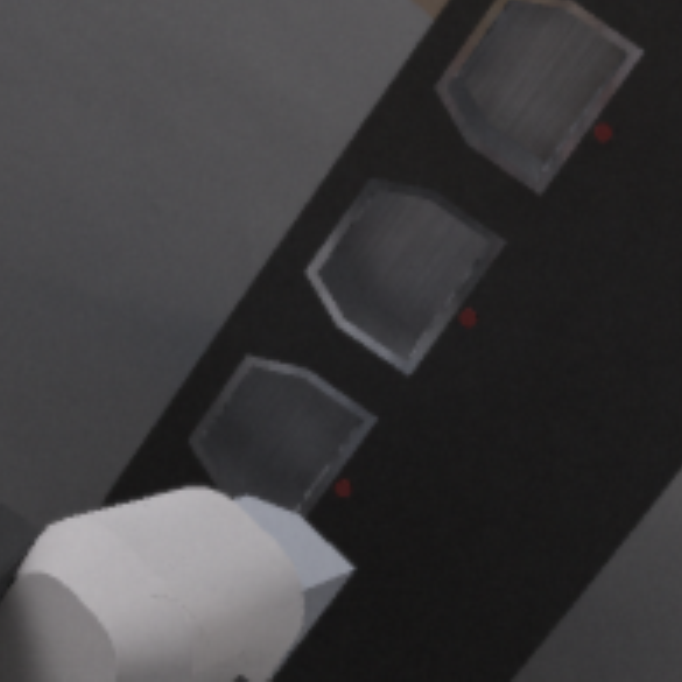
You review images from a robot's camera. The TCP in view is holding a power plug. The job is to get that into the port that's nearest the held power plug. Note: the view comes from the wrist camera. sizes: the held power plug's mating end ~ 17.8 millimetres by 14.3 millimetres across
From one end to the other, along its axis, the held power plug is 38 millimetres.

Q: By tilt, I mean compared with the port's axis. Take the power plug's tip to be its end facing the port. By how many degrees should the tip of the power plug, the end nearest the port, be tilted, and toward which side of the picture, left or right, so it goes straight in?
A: 17° to the left
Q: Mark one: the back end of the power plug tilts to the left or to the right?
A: left
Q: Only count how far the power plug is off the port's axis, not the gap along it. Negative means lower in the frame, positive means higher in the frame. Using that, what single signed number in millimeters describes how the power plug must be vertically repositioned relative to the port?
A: +7.0 mm
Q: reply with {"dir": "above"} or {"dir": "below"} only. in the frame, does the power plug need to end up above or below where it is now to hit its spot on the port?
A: {"dir": "above"}
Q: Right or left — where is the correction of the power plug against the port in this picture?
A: Left
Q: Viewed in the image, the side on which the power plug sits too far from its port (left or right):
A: Right
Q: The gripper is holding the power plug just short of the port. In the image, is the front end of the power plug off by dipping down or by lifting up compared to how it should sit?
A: down
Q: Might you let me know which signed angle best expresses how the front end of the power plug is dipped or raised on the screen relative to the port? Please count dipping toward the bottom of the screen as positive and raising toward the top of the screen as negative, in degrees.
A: +10°
